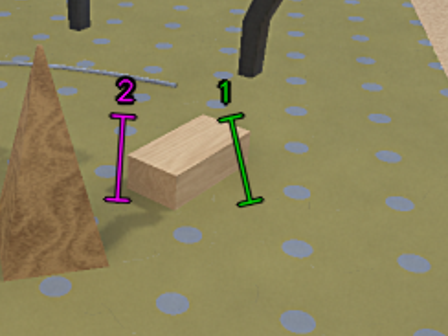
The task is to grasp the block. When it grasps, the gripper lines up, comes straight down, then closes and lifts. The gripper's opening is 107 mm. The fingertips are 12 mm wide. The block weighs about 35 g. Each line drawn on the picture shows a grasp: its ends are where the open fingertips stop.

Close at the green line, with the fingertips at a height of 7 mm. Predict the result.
It slips out as the fingers close.
